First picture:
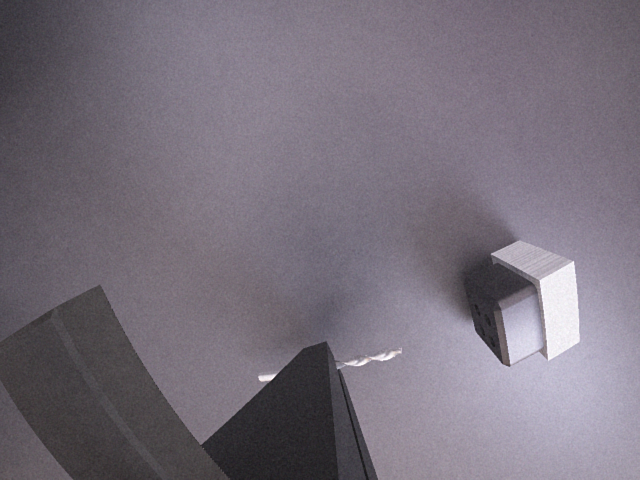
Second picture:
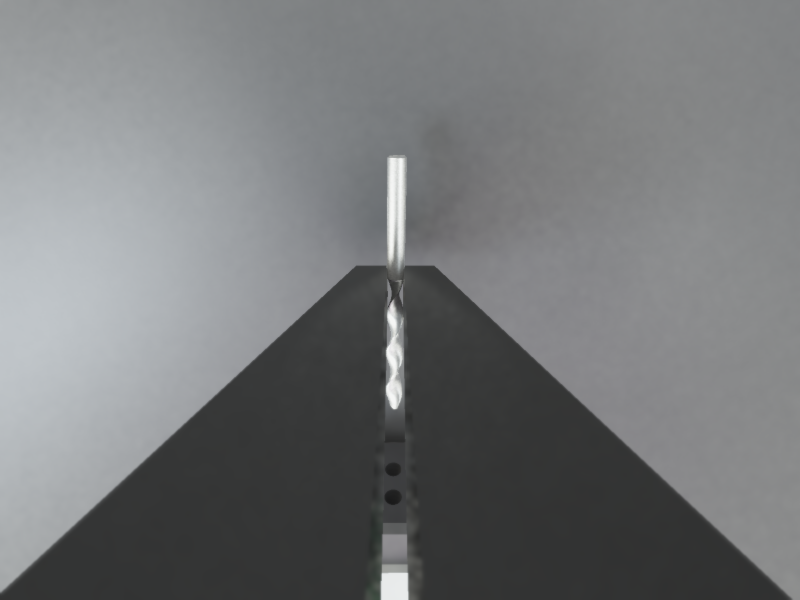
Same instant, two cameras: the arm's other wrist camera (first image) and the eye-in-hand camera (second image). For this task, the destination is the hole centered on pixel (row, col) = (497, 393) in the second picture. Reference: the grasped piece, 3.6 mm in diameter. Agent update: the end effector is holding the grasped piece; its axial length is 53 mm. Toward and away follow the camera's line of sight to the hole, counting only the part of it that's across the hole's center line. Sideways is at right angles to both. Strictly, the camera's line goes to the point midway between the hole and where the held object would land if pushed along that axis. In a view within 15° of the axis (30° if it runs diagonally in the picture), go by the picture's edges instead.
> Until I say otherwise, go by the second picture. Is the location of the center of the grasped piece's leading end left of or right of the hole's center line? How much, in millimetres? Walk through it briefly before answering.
Leading end at (393, 404), hole at (393, 497)
Gap along the axis ≈ 28.0 mm
Pushed straight in, it lands at (393, 486)
Its miss has a component of 0.8 px right
Scale that way ≈ 4.02 px/mm
Offset = 0.8 / 4.02 = 0.2 mm
Final answer: Right, 0.2 mm

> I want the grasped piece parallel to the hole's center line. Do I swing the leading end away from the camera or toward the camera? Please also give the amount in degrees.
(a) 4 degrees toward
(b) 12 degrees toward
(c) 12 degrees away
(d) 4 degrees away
c

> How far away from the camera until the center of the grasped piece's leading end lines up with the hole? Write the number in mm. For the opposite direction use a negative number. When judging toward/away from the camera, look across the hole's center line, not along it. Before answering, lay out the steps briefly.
The second picture: leading end at (393, 404), hole at (393, 497)
The first picture: leading end at (401, 350), hole at (487, 320)
Let g be the gap along the axis, d the offset away from the second picture's camera, and s the offset to the right in the second picture
s ≈ 0.2 mm
In the second picture it looks 18.8 mm out along the axis: 0.58 g + 0.82 d = 18.8
In the first picture it looks 27.7 mm out along the axis: 0.96 g + 0.22 d - 0.15 s = 27.7
Solving: g = 28.2 mm, d = 3.0 mm
Final answer: -3.0
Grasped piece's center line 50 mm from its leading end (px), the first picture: (266, 376)
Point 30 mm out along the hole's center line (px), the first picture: (397, 358)
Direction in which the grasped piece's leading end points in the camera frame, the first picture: [0.89, -0.31, -0.33]
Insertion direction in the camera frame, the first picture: [0.92, -0.37, -0.13]
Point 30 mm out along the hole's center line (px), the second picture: (392, 408)
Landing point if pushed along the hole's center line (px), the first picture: (483, 315)

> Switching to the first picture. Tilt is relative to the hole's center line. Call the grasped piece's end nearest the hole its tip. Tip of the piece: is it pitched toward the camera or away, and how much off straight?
Toward, 10°

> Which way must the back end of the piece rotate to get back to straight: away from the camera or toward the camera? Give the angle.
Toward the camera, 10°

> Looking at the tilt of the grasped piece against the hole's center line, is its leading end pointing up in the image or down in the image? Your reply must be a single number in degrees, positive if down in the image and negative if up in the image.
7

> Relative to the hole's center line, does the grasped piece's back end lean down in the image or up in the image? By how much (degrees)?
Up, 7 degrees
